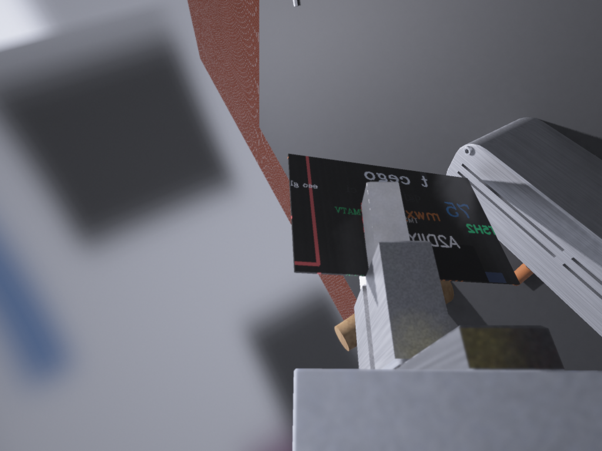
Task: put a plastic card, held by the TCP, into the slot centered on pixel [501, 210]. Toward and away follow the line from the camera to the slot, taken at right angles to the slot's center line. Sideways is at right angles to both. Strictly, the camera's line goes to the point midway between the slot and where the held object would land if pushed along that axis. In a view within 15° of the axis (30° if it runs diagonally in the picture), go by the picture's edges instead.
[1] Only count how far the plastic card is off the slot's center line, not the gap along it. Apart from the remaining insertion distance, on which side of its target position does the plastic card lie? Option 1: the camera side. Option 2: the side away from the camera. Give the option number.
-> 1
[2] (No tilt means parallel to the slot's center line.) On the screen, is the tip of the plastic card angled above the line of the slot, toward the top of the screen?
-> No
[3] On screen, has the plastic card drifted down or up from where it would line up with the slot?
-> Down
